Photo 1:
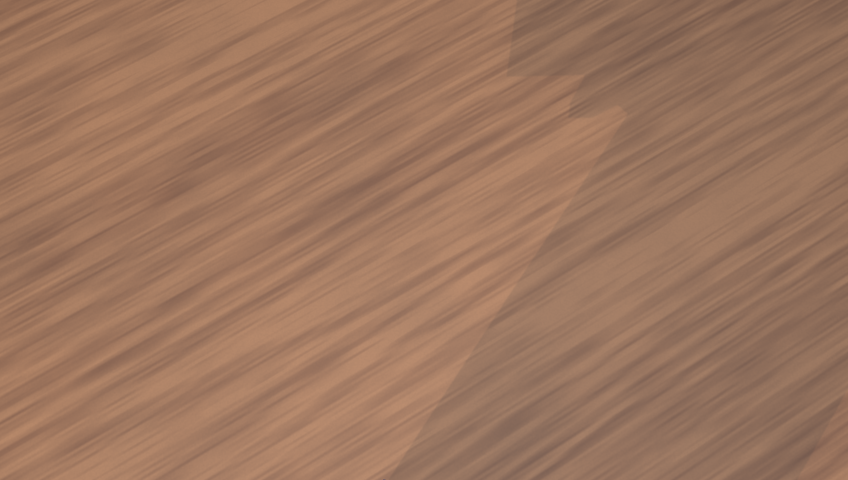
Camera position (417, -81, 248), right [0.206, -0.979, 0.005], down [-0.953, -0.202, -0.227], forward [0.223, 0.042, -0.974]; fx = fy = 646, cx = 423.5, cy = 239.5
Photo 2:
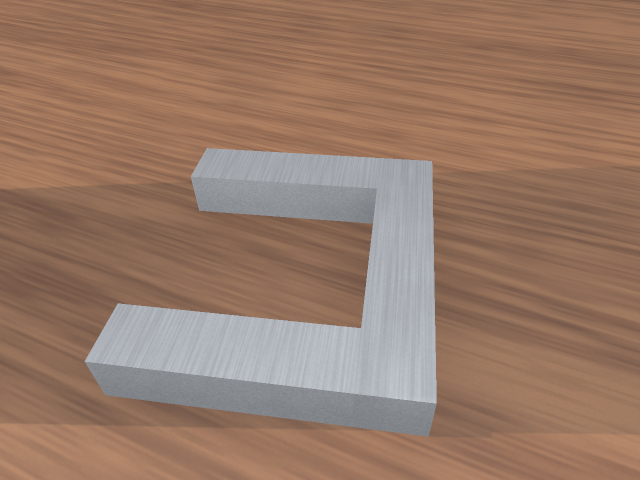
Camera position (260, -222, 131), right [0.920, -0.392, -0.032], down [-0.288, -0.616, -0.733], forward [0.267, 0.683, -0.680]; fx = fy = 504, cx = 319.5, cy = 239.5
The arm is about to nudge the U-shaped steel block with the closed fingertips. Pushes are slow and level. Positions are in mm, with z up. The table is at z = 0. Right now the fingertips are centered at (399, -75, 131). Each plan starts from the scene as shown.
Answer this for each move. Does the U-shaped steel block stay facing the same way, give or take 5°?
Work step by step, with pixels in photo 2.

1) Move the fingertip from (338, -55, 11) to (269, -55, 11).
Center of mass: (320, 262)
Path: (345, 152) to (185, 194)
Looking along the push, its line passes 54 mm right of the center of mass.
Pushing on the right turns it counterclockwise.
Answer: No

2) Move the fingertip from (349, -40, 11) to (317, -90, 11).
Center of mass: (320, 262)
Path: (352, 130) to (333, 213)
Looking along the push, its line passes 1 mm left of the center of mass.
That leaves almost no lever to turn it.
Answer: Yes

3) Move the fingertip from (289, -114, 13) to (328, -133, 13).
Center of mass: (320, 262)
Path: (284, 273) to (423, 276)
Looking along the push, its line passes 10 mm right of the center of mass.
Pushing on the right turns it counterclockwise.
Answer: No
